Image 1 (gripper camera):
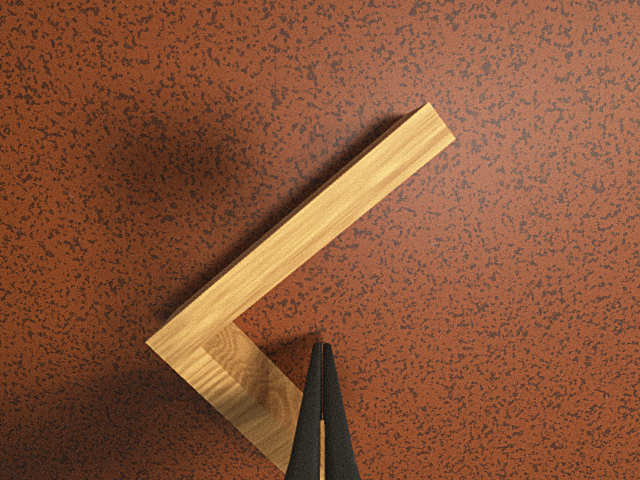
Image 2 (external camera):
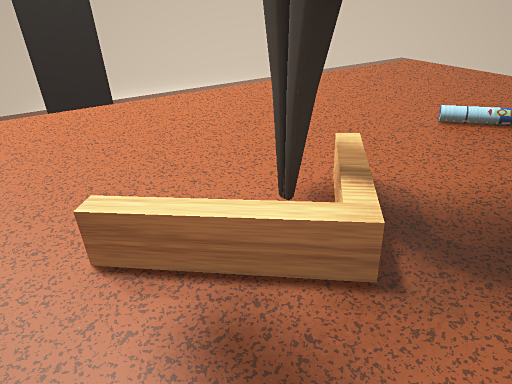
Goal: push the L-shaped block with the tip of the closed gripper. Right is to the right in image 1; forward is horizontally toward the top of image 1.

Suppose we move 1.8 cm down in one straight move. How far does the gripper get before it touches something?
About 1.2 cm

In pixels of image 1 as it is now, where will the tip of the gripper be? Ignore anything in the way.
[322, 328]

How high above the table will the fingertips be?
-0.7 cm

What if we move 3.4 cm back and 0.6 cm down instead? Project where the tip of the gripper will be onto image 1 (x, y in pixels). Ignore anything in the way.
[322, 398]

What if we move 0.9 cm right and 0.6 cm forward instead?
[341, 334]

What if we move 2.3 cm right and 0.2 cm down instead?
[370, 344]
